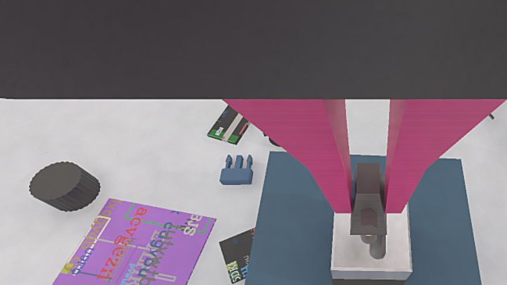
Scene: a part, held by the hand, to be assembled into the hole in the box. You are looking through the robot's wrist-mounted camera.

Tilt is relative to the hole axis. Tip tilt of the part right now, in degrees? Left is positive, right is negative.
-4°
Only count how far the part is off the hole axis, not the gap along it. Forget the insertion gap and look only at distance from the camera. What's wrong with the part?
Too far from the camera.
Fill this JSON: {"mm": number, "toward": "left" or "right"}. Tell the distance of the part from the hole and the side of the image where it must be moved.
{"mm": 5.7, "toward": "right"}
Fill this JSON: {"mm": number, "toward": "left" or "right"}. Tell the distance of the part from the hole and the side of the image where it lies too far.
{"mm": 5.7, "toward": "left"}
